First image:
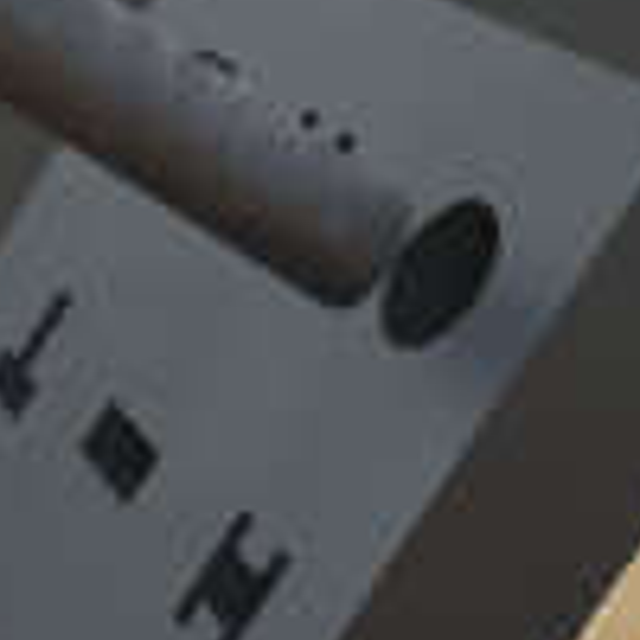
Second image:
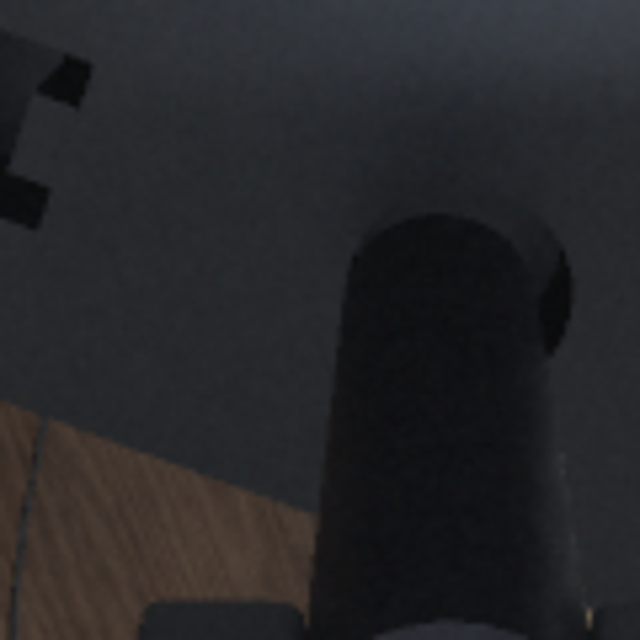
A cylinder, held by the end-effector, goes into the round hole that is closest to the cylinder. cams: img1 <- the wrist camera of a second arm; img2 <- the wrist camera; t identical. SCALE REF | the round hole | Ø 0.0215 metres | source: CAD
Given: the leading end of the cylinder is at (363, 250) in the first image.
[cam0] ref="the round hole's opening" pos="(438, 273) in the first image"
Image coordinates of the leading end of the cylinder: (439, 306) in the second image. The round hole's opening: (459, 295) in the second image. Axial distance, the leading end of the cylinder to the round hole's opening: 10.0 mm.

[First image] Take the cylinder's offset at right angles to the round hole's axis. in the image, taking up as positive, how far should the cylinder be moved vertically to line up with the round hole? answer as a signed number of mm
+2.5 mm

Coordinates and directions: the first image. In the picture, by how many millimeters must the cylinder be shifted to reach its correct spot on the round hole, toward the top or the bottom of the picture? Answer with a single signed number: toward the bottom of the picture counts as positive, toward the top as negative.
-2.5 mm

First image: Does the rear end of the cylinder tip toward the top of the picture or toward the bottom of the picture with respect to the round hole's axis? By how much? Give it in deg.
Up, 1 degree

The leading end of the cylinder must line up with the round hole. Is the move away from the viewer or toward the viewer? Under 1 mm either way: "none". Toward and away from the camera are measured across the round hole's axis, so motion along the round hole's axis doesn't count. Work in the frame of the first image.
Toward

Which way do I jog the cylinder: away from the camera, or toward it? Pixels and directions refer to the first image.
toward
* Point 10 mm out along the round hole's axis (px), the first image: (379, 236)
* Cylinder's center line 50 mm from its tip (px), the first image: (46, 44)
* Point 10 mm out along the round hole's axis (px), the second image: (460, 331)
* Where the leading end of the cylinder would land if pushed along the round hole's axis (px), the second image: (439, 272)
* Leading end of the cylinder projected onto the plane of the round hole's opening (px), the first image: (422, 287)
